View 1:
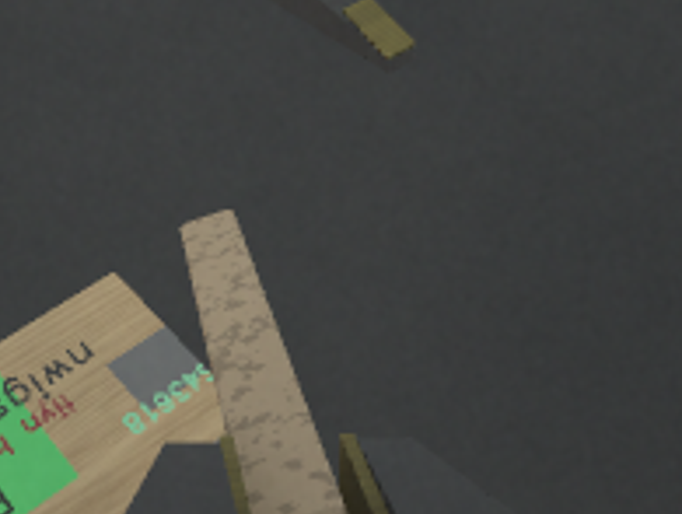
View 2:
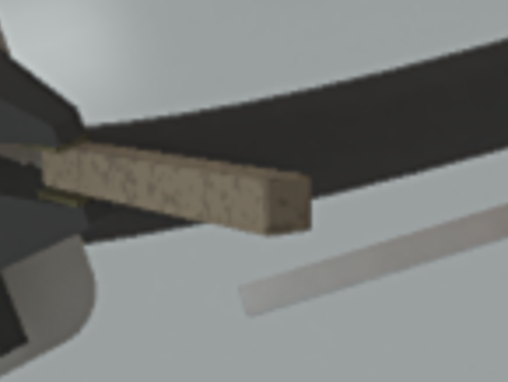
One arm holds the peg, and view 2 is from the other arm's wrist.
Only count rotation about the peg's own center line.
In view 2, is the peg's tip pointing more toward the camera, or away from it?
Toward
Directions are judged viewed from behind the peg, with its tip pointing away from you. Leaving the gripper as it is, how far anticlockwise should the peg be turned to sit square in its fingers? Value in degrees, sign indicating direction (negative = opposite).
-18
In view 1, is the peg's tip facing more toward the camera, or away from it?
Away
